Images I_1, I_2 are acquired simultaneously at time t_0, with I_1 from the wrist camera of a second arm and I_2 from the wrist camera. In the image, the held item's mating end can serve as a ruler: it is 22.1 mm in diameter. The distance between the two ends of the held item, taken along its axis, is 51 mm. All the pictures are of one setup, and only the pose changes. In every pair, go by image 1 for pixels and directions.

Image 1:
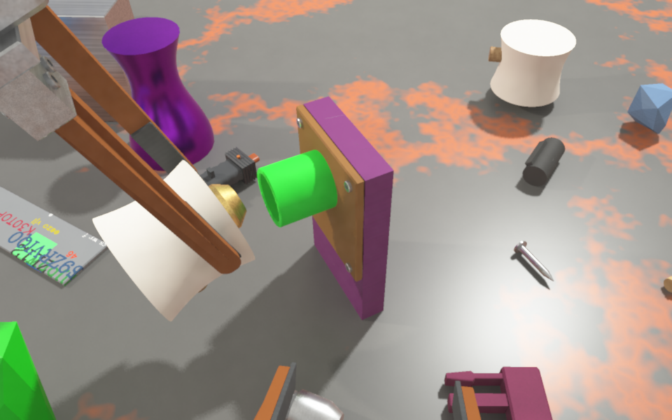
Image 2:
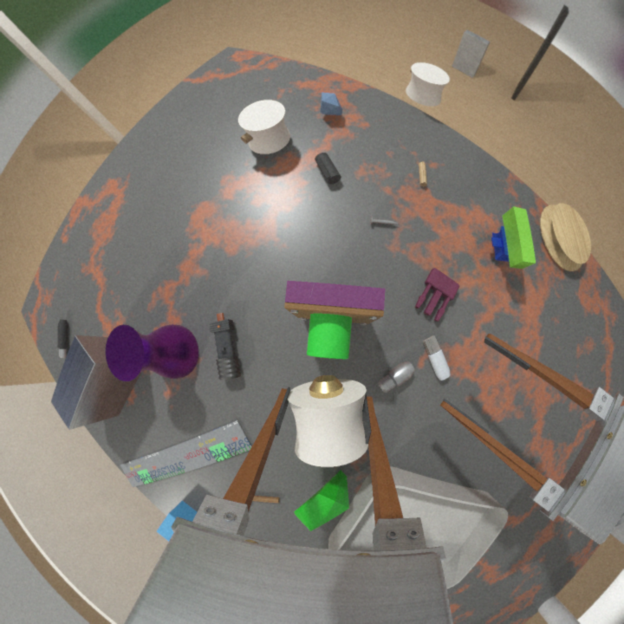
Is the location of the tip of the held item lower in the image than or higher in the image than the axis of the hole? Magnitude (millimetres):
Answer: Higher, 4.7 mm
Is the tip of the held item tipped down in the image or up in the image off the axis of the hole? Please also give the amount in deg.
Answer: Up, 15.5°
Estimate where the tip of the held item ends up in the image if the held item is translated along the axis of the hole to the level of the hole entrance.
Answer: [266, 187]

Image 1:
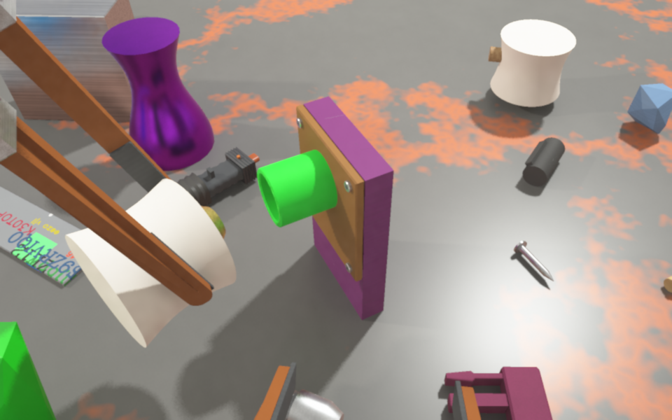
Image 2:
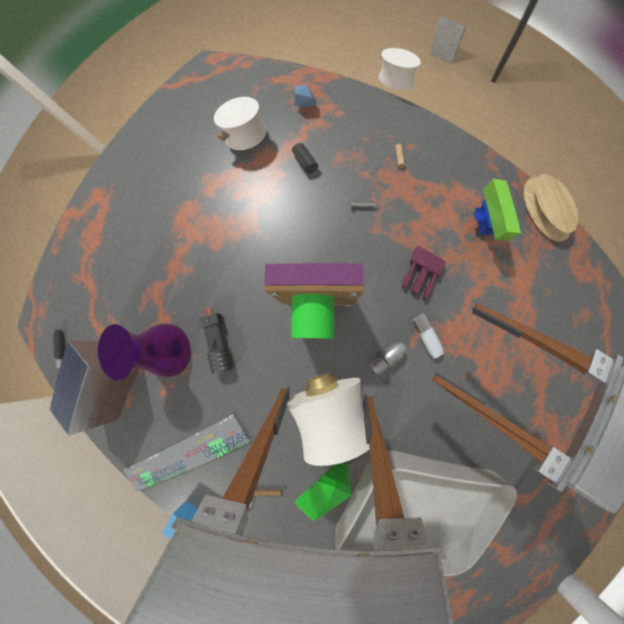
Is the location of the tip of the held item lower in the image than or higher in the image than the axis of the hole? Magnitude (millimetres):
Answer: Lower, 1.4 mm
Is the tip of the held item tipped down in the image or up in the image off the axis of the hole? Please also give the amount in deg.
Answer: Up, 12.9°
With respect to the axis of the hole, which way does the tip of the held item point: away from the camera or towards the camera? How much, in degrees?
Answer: Away, 13.1°
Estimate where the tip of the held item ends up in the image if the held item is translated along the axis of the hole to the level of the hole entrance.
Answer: [271, 200]

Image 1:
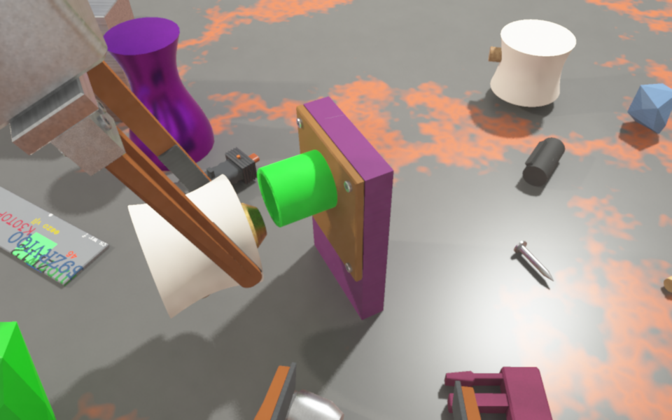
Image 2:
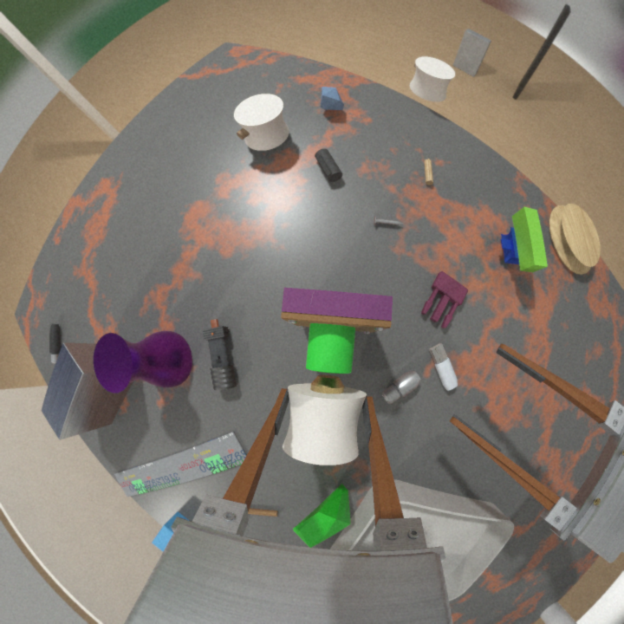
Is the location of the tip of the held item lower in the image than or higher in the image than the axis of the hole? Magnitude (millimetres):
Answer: Lower, 8.6 mm
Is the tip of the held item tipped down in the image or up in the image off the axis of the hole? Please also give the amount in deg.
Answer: 0.0°
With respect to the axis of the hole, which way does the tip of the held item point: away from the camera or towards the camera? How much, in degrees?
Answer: 0.0°
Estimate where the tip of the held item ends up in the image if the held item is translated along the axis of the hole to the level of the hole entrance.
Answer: [271, 217]
